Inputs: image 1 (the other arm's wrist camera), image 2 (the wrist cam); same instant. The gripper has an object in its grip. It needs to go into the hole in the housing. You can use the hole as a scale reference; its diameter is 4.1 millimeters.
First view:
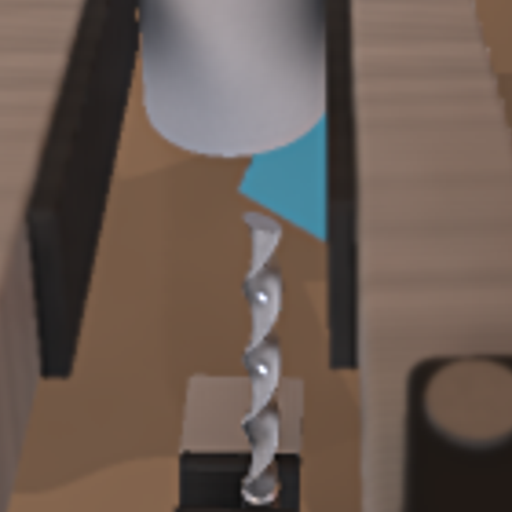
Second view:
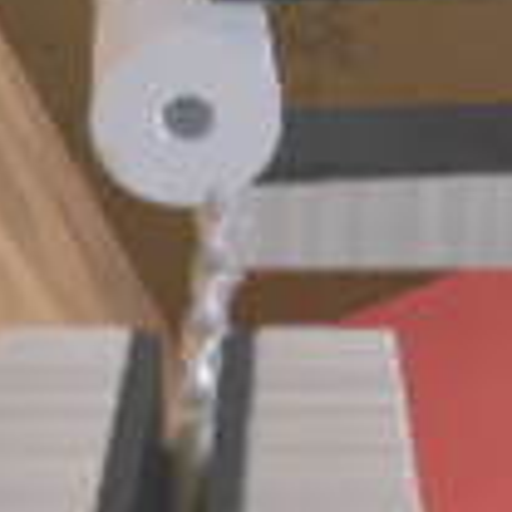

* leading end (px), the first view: [262, 222]
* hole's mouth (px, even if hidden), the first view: [238, 93]
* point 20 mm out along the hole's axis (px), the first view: [246, 277]
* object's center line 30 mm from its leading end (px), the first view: [260, 448]
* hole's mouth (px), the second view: [186, 120]
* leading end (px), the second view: [227, 201]
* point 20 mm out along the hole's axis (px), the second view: [194, 235]
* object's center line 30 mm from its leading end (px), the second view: [201, 400]
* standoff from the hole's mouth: 11 mm
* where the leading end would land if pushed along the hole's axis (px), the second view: [220, 139]
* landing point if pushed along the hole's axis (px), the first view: [257, 115]

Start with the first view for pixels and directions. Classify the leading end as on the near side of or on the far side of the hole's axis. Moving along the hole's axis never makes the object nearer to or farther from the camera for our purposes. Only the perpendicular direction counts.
near side

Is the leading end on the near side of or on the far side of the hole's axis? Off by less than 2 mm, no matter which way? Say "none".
near side

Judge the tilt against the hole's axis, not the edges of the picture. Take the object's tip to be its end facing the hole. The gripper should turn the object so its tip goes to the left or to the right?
So the tip goes to the left.

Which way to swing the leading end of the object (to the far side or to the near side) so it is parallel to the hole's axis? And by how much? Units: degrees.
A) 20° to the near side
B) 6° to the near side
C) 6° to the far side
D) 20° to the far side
C

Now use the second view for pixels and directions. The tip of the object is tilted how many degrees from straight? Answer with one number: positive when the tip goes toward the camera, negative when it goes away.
-3°
